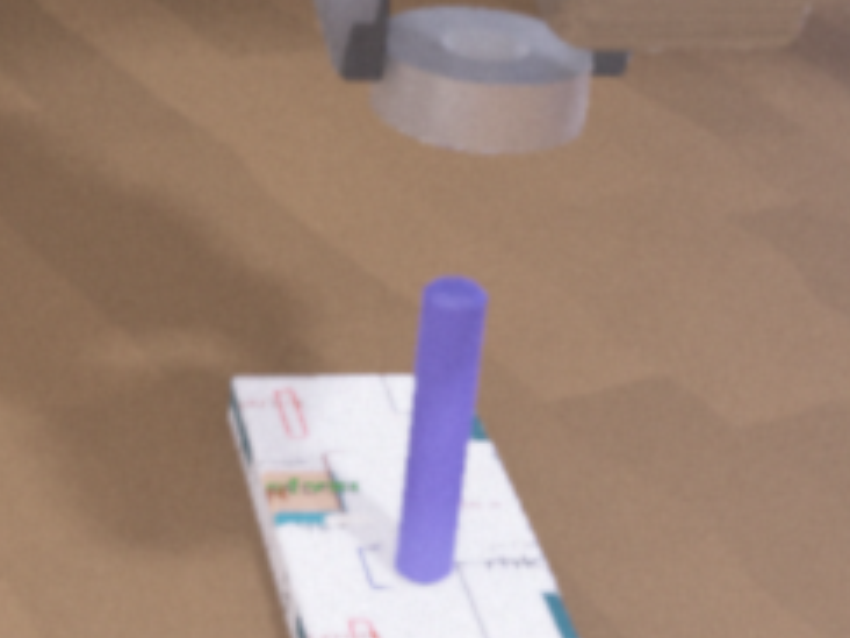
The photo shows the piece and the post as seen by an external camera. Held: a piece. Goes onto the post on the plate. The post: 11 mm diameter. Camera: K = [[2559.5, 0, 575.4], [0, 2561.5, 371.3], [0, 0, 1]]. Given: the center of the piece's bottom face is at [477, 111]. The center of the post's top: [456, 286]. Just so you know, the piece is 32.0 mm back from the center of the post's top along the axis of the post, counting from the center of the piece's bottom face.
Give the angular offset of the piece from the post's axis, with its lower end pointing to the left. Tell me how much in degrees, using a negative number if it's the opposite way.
0
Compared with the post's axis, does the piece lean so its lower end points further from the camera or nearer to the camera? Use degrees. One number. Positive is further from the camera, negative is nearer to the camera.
0
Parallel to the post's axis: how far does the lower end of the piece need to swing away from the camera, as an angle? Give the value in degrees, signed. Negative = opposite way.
0
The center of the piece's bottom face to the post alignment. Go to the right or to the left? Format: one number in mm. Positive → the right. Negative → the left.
-0.1
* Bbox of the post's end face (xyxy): [432, 276, 479, 296]
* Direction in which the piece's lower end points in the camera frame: [-0.13, 0.88, 0.45]
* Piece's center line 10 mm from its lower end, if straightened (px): [483, 53]
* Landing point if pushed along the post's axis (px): [456, 287]
